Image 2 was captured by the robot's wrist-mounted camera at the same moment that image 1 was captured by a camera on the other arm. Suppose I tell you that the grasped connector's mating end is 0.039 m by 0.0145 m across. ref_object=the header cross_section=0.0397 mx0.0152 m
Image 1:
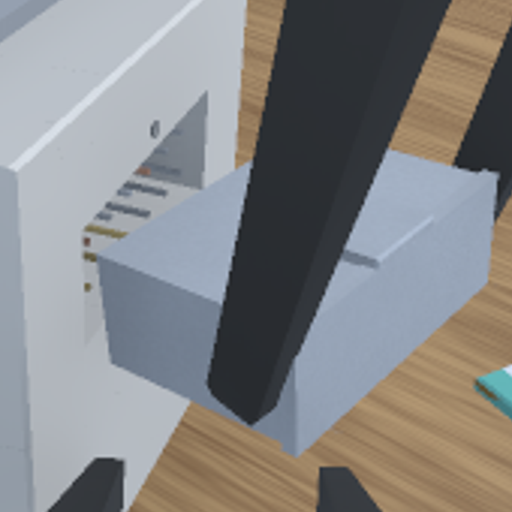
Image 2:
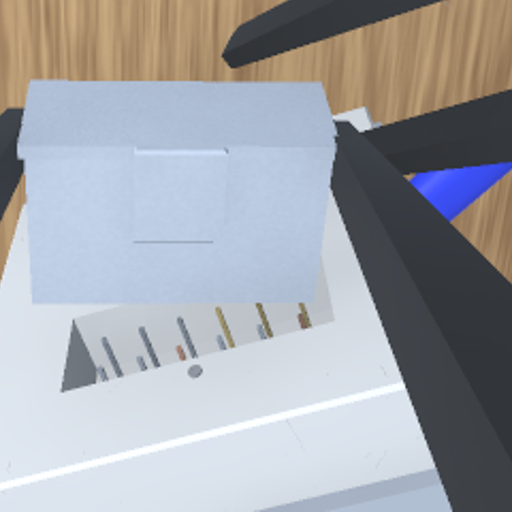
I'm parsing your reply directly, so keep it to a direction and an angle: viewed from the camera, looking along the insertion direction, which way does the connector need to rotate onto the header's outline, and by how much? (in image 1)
clockwise 2°
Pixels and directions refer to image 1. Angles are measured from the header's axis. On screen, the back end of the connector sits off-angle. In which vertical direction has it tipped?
Down
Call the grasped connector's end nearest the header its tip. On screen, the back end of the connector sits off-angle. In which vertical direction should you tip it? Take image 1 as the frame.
Up
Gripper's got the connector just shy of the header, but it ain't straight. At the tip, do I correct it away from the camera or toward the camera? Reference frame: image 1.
Toward
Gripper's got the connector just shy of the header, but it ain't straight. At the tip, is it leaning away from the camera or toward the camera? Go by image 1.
Away
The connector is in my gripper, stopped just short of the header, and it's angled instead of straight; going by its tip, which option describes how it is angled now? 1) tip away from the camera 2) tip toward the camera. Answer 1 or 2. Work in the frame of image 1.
1
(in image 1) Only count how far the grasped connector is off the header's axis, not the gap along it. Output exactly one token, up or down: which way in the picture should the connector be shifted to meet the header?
up
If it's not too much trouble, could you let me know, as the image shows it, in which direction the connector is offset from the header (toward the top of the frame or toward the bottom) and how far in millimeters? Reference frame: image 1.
Toward the bottom of the frame, 1.9 mm
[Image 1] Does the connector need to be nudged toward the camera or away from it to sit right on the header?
Toward it
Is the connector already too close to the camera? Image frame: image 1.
No
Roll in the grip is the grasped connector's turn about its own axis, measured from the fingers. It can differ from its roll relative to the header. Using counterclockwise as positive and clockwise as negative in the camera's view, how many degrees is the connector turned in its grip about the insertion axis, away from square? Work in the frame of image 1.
+3°
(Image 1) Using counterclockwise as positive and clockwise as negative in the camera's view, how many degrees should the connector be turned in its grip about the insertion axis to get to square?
-3°
